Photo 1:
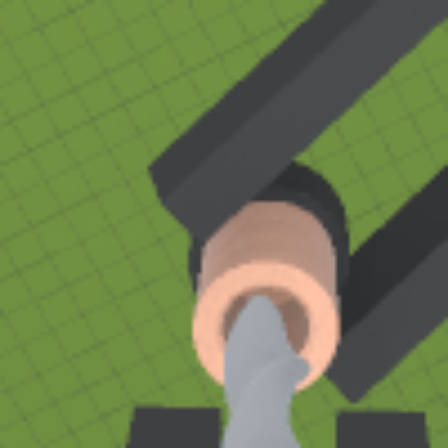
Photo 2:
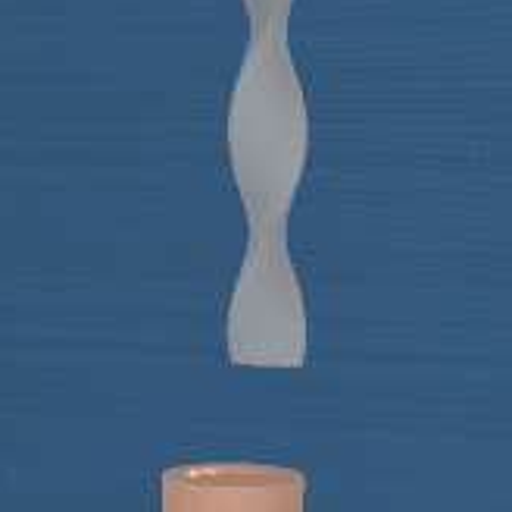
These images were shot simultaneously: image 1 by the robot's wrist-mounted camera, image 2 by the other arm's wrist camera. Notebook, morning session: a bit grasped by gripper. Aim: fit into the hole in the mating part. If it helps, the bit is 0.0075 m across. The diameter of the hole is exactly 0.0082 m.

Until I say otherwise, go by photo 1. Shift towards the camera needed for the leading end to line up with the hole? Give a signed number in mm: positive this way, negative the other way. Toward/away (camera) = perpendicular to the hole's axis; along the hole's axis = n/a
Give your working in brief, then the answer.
Photo 1: leading end at [266, 333], hole at [265, 330]
Photo 2: leading end at [266, 363], hole at [233, 474]
Let g be the gap along the axis, d the offset away from photo 1's camera, and s the offset to the right in photo 1
s ≈ 0.1 mm
In photo 1 it looks 0.3 mm out along the axis: 0.37 g + 0.93 d = 0.3
In photo 2 it looks 10.4 mm out along the axis: 0.99 g + 0.12 d - 0.12 s = 10.4
Solving: g = 11.0 mm, d = -4.1 mm
So: -4.1
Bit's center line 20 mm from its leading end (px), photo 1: [268, 429]
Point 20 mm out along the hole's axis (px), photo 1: [261, 419]
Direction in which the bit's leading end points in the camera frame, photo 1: [-0.07, -0.21, 0.98]
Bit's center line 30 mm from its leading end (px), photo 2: [268, 43]
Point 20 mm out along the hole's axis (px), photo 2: [238, 267]
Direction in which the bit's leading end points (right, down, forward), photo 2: [-0.01, 1.00, 0.05]
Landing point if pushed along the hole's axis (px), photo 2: [263, 480]
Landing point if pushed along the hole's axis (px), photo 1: [268, 289]
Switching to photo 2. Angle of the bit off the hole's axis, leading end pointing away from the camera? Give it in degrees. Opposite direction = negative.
1
